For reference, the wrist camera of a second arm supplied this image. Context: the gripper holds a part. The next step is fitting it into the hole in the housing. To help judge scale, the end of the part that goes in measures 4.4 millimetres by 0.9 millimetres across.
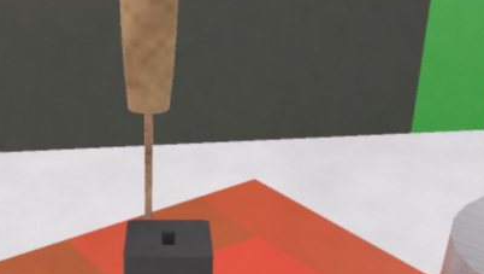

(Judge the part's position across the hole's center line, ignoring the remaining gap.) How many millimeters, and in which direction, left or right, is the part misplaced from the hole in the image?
2 mm, left
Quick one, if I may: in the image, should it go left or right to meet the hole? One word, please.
right
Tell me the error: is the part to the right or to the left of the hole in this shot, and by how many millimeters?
To the left, 2 millimeters
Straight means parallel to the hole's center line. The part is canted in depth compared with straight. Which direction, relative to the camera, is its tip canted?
Away from the camera
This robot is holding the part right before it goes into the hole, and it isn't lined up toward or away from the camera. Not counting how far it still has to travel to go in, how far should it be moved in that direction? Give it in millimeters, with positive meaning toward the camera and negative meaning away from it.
+5 mm
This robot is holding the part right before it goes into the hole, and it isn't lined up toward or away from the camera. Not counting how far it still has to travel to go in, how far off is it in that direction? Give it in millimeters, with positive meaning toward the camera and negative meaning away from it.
-5 mm
